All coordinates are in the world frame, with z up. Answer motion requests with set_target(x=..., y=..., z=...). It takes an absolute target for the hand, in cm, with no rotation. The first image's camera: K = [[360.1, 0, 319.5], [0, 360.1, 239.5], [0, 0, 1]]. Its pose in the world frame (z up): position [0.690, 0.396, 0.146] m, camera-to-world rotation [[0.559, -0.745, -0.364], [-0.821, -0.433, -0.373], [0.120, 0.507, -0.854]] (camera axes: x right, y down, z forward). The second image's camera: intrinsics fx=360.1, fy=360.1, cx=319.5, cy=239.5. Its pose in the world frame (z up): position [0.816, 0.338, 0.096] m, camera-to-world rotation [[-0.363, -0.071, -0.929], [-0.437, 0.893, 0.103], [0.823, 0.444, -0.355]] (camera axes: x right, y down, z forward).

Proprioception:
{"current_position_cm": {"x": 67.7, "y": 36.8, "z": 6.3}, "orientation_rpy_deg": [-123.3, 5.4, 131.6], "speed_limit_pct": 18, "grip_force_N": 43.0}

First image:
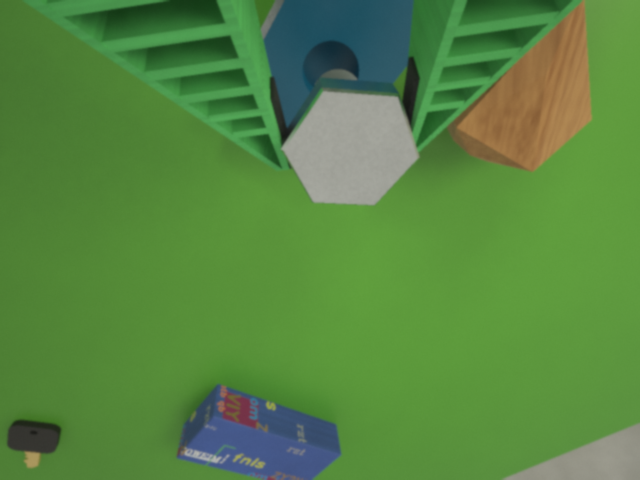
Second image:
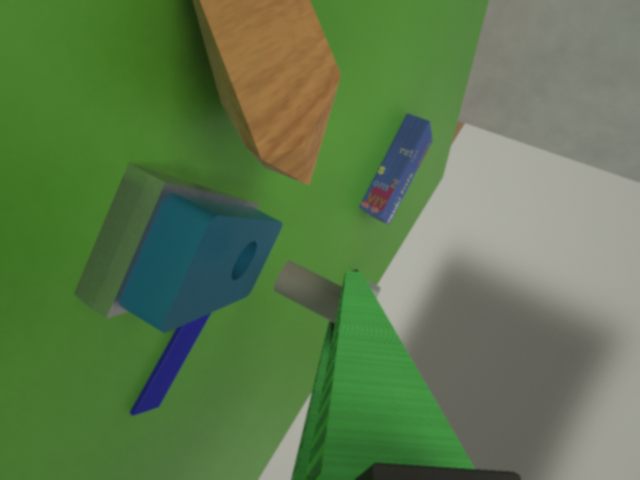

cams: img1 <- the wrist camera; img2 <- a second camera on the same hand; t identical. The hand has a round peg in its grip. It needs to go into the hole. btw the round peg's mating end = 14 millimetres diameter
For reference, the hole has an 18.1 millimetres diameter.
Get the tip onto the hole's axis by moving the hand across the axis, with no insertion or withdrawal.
set_target(x=67.8, y=37.0, z=6.3)
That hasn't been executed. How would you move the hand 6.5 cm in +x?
set_target(x=74.2, y=36.8, z=6.3)
